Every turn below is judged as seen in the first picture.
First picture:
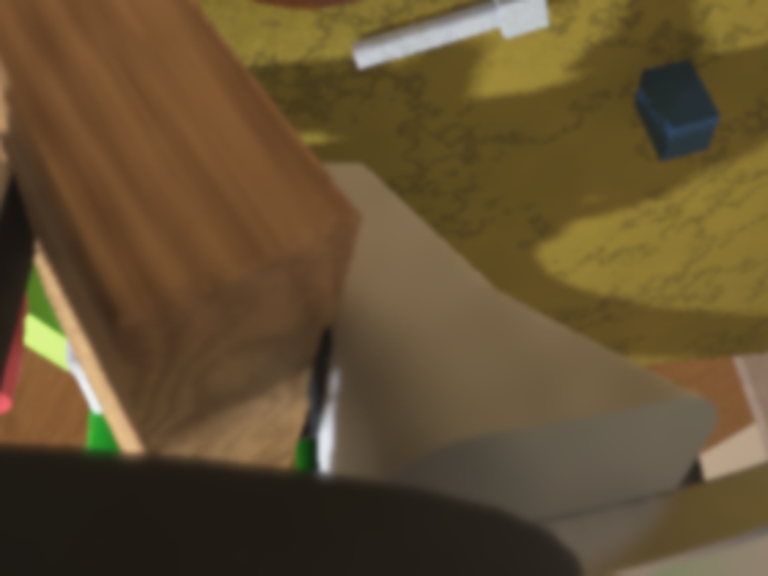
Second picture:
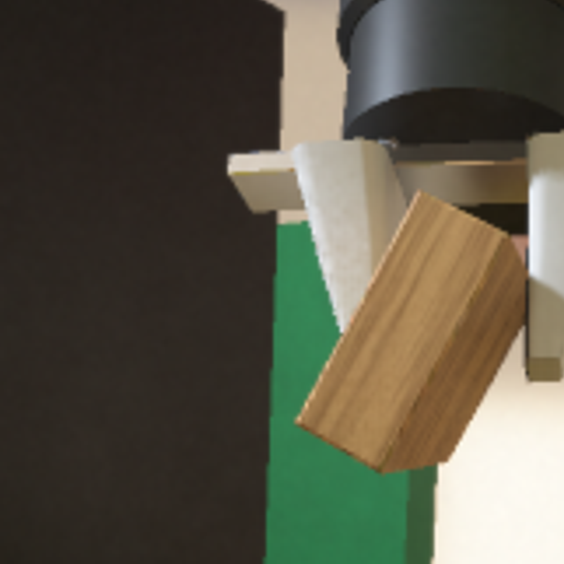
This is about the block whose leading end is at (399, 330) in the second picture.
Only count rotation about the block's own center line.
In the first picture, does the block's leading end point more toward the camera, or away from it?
Away
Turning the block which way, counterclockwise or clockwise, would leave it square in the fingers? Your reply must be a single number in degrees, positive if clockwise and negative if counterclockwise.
+27.9
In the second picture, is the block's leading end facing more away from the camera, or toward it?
Toward
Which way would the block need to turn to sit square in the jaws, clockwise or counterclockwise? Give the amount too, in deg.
27.9° clockwise
